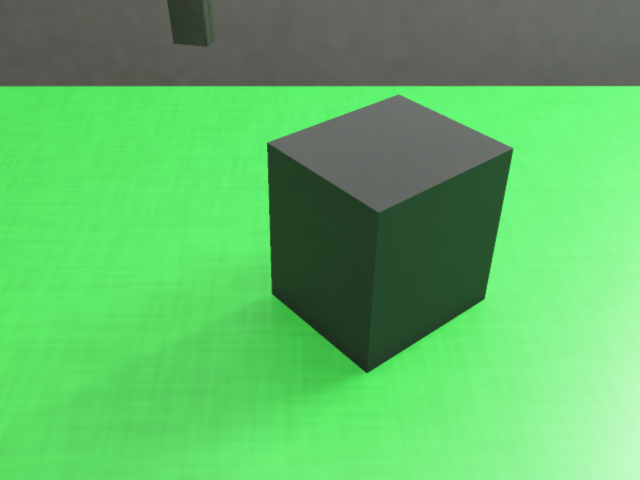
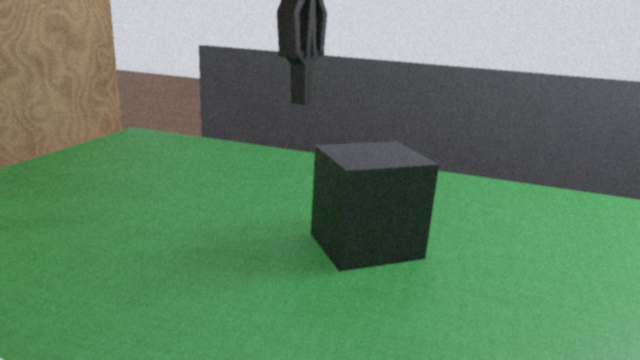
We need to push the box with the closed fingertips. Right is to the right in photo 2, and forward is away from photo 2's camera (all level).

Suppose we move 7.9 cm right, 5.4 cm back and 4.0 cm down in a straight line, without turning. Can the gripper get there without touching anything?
No.
